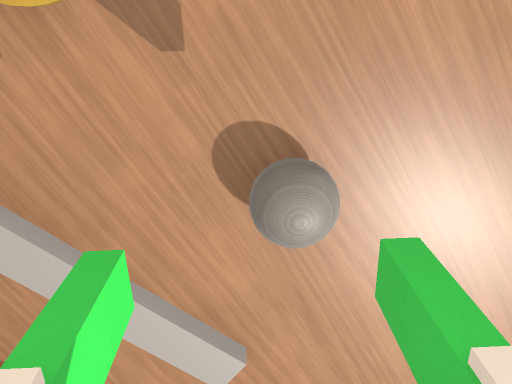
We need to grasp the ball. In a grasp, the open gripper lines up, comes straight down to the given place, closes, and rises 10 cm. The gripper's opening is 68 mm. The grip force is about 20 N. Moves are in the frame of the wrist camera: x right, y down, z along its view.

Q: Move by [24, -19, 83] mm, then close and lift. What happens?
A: It's held firmly, and lifts cleanly.

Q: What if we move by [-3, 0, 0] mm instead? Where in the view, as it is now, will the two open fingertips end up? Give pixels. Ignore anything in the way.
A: [117, 278] and [365, 268]

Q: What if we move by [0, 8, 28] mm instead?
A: [155, 283] and [352, 275]

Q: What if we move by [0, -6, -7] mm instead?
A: [121, 260] and [385, 249]

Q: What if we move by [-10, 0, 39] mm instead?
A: [137, 255] and [318, 247]

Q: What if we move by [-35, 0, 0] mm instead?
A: [2, 278] and [250, 267]

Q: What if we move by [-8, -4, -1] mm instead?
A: [99, 262] and [348, 252]

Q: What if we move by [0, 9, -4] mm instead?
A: [125, 314] and [381, 302]
